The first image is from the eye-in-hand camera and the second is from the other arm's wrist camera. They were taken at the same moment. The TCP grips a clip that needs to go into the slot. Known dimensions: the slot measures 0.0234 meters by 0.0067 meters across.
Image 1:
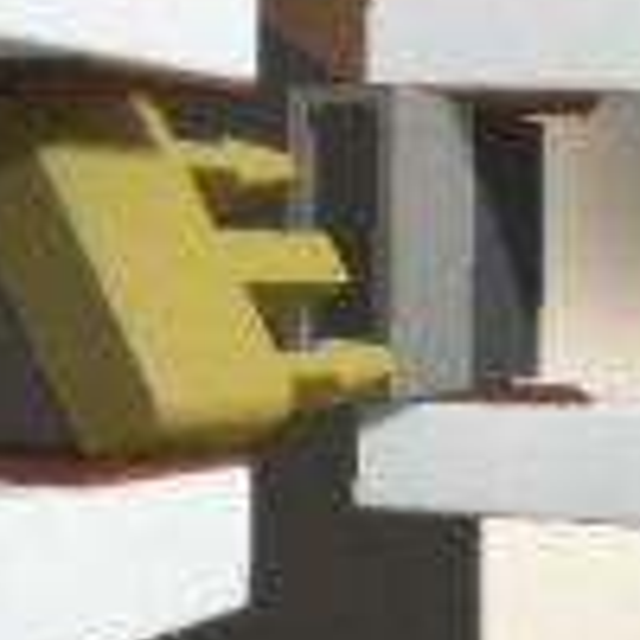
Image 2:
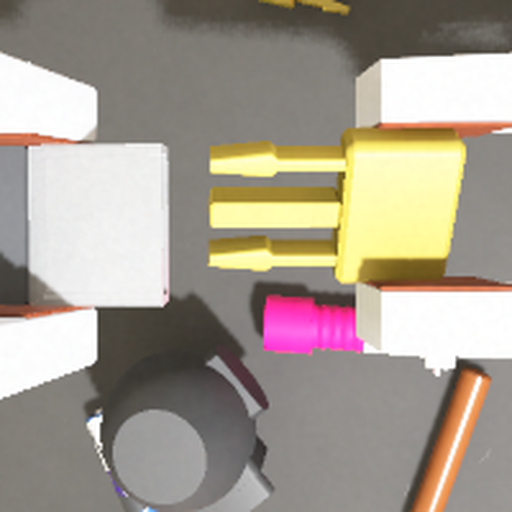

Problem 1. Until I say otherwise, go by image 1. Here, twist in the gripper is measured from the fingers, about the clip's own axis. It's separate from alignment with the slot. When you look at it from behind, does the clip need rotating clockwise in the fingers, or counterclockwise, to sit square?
clockwise
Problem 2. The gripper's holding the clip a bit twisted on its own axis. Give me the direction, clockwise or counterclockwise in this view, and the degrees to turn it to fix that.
Clockwise, 30°
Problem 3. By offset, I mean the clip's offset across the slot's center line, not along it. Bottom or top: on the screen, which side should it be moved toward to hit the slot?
top
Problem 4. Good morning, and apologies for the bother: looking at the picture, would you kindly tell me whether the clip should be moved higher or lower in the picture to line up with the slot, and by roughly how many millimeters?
Higher, by 3 mm
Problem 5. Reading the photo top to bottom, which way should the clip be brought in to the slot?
Toward the top
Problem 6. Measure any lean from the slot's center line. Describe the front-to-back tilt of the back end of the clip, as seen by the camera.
Leaning away from the camera
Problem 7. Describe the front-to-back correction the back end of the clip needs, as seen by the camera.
Leaning toward the camera
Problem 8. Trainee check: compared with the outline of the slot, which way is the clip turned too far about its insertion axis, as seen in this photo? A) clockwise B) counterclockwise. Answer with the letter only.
B
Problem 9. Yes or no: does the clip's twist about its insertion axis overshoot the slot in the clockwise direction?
No
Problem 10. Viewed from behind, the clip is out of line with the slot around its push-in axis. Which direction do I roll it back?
Clockwise
